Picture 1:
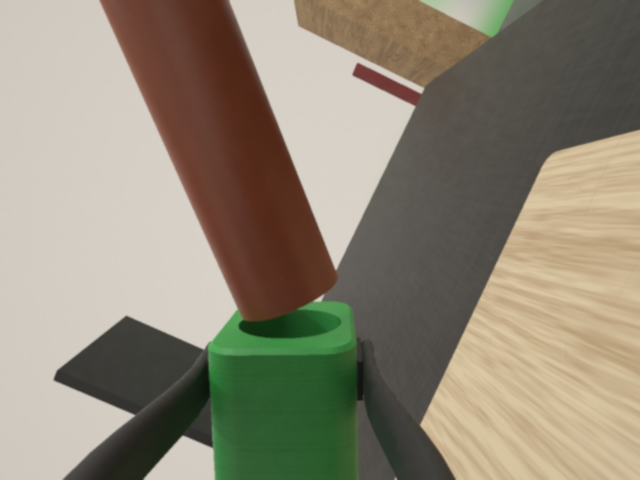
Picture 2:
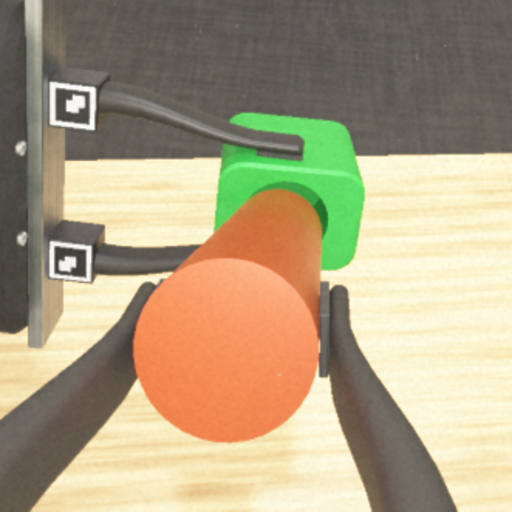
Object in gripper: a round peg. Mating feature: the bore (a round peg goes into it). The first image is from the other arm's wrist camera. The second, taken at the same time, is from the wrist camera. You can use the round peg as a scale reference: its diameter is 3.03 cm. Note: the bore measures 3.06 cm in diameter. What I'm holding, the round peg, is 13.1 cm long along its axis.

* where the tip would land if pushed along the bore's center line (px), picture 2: (276, 221)
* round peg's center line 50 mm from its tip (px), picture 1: (220, 130)
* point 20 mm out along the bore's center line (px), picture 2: (286, 250)
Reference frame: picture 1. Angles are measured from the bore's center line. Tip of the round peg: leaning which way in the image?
Right
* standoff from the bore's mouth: 0.91 cm
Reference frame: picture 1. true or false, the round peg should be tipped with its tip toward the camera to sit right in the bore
true
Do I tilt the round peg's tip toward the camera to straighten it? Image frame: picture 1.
Yes.
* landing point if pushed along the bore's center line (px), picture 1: (290, 325)
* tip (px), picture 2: (277, 234)
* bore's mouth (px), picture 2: (284, 221)
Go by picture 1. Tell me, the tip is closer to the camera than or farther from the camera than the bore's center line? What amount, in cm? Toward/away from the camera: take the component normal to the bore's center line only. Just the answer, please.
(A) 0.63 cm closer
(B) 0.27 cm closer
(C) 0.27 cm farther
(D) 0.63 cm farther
B
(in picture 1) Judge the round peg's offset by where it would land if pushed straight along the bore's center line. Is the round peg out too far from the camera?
No
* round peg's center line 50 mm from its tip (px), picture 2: (265, 260)
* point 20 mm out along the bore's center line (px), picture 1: (288, 256)
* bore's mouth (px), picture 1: (290, 322)
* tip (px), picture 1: (289, 294)
